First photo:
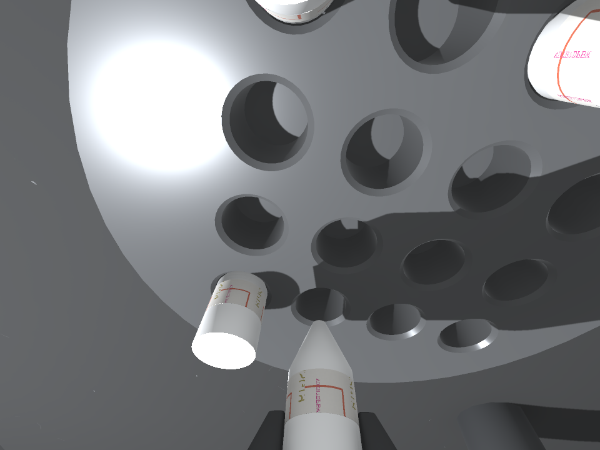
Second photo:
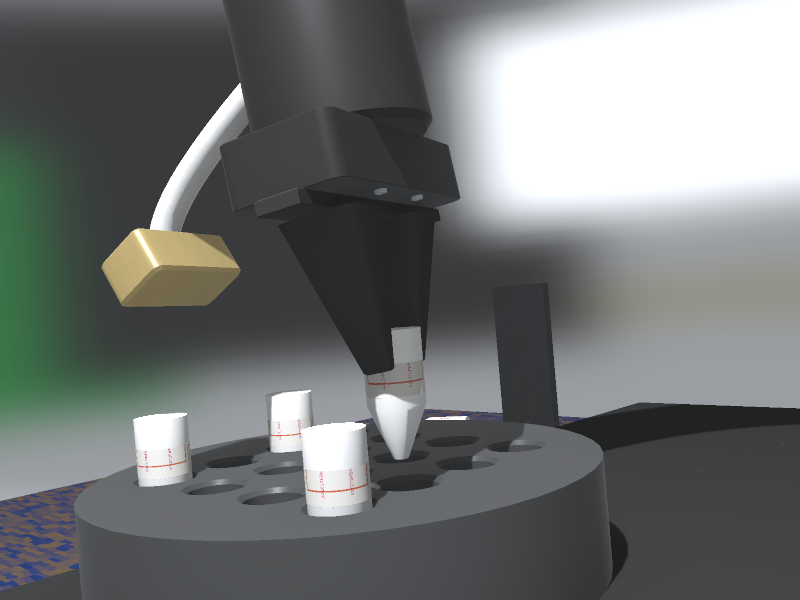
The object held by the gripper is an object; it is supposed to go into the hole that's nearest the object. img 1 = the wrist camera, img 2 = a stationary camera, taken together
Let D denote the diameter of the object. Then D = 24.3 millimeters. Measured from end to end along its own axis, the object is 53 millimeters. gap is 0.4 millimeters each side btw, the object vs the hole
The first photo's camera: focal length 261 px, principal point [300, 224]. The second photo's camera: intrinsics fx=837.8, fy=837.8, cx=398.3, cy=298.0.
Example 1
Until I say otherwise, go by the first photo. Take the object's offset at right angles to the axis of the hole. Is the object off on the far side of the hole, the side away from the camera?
No

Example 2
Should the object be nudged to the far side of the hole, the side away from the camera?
Yes

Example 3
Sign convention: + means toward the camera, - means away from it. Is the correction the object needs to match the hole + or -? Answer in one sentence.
The correction is -.

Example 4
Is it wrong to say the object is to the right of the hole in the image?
Yes

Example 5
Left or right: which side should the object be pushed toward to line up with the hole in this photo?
right
